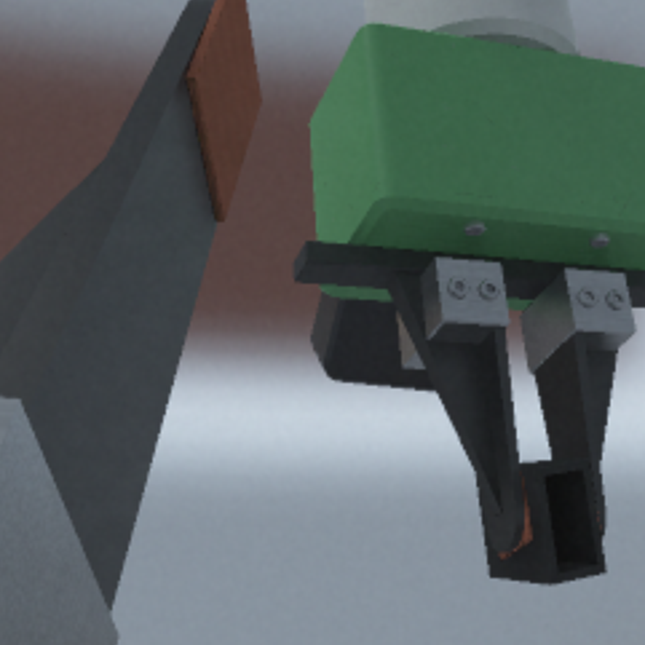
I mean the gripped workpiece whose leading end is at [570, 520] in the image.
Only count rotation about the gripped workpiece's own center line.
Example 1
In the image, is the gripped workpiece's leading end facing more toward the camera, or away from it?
Toward

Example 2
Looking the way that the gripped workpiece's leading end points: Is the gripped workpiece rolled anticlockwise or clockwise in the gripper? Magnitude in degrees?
Clockwise, 9°

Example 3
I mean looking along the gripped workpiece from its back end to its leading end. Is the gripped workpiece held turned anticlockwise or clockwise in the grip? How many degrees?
Clockwise, 9°

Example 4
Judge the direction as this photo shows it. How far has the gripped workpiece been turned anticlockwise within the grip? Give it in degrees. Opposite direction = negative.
9
